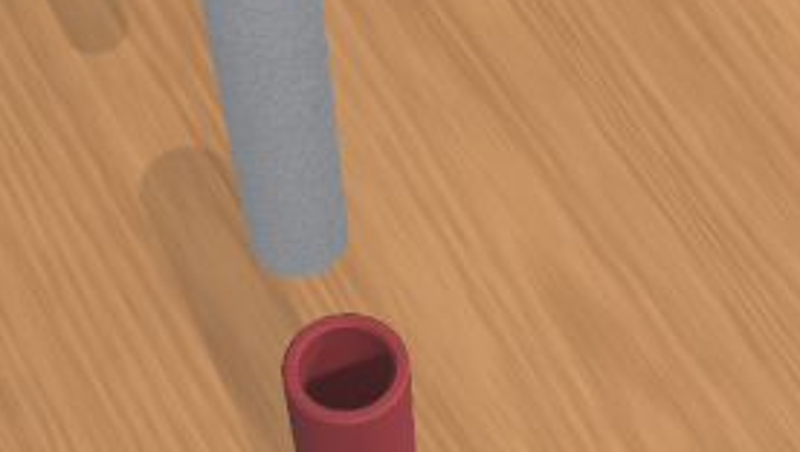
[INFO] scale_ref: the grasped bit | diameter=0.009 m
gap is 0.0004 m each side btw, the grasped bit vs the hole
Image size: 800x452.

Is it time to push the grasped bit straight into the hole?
No. Tilt the grasped bit's upper end 2° farther from the camera, pivoting on its lower end. Shift the grasped bit 2.7 mm right and 0.5 mm closer to the camera. Then guide it straight in.
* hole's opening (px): (345,366)
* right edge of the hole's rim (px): (393,359)
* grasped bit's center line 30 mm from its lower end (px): (266,28)
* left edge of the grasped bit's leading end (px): (260,244)
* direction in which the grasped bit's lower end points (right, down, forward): [0.04, 0.43, 0.90]
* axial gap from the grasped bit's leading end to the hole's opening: 22.3 mm
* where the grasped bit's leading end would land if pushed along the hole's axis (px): (318,365)
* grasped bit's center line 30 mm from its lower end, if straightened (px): (266,16)
